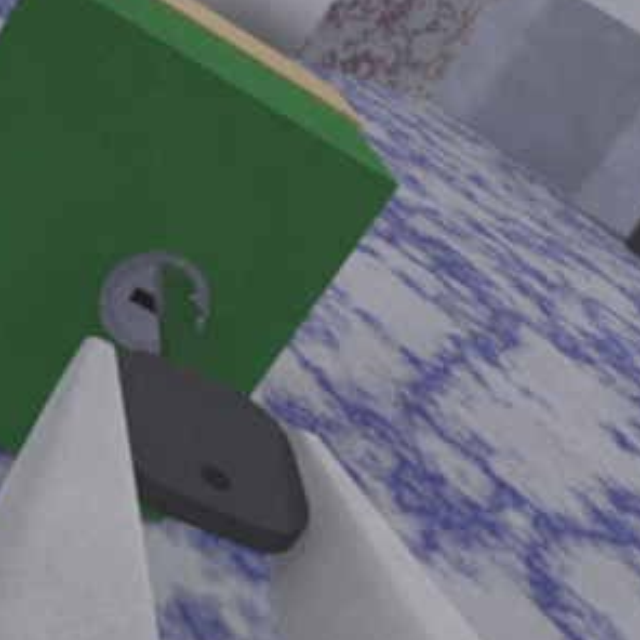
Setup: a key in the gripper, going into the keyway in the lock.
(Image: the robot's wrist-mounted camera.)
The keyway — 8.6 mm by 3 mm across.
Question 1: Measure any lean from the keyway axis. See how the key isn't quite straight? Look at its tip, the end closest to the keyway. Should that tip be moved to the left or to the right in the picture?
Right
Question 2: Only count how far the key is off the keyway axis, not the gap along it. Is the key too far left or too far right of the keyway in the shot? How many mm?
Right, 3.7 mm
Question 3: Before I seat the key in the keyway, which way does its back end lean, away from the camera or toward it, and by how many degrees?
Away from the camera, by 2 degrees.
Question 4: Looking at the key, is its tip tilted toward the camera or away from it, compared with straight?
toward
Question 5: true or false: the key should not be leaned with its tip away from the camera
false
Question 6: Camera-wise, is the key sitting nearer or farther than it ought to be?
nearer
